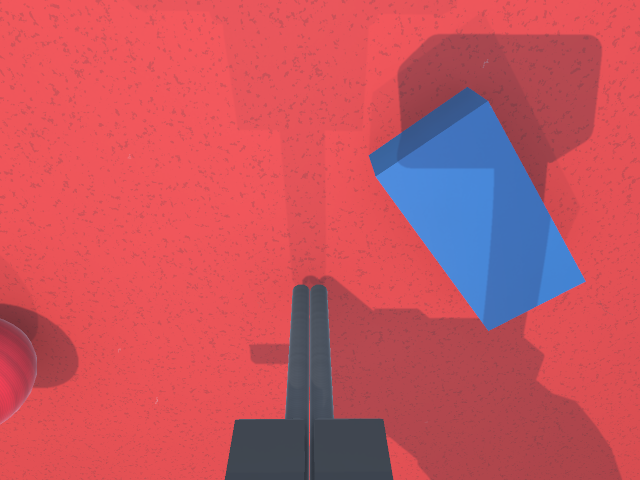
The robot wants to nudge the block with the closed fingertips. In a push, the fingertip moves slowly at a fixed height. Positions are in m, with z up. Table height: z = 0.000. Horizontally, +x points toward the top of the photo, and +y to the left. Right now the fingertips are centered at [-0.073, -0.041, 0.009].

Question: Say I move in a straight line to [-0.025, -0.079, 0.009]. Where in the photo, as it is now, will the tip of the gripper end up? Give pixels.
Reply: [427, 179]

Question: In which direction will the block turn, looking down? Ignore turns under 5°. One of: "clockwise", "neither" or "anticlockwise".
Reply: clockwise
